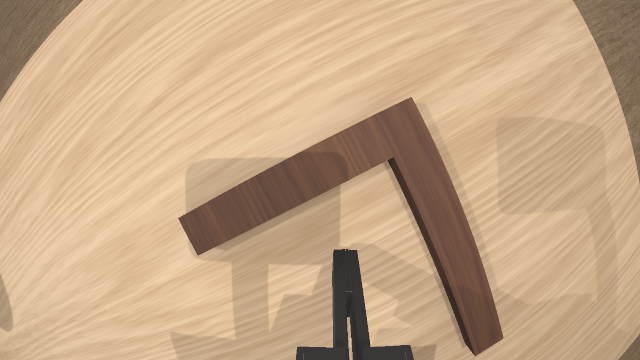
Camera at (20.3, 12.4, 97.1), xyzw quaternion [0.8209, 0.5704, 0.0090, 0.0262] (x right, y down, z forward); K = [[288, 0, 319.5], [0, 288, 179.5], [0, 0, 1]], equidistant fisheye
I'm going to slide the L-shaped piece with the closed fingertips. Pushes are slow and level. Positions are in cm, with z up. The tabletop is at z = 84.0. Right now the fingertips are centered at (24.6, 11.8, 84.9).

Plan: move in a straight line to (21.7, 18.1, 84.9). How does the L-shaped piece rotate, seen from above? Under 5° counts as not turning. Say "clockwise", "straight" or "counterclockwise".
straight

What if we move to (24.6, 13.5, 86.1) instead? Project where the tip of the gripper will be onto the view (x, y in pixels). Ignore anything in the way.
(385, 256)
